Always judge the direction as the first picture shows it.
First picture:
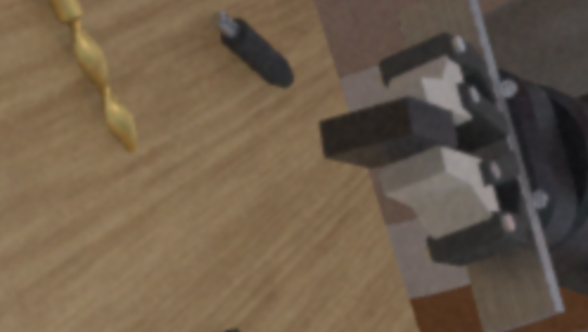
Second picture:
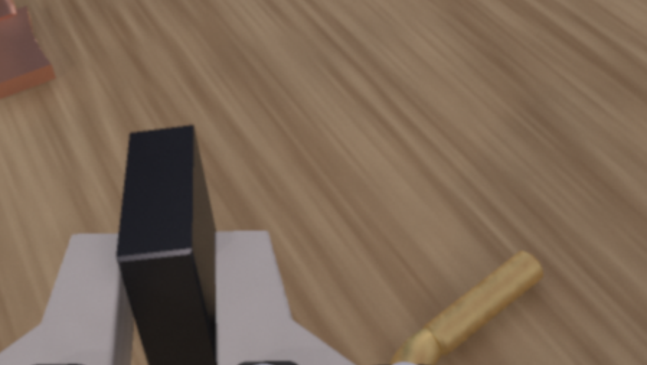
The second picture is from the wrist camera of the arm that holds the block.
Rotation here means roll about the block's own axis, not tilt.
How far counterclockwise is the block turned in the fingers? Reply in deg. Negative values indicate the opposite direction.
-7
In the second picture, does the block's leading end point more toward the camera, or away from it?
Away
